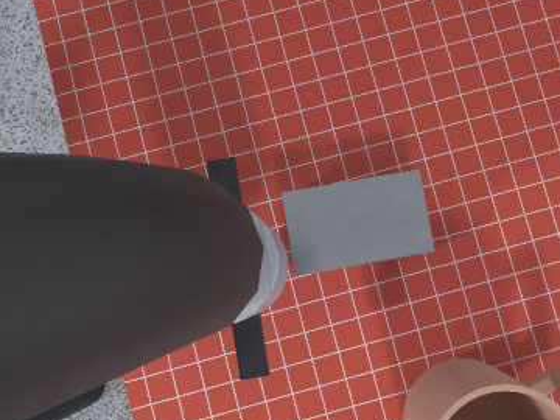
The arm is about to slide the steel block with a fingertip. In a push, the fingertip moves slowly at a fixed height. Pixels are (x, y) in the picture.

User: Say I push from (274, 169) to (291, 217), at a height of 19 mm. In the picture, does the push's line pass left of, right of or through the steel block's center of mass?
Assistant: Left of it

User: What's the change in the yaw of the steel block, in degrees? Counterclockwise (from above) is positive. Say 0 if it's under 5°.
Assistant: 20
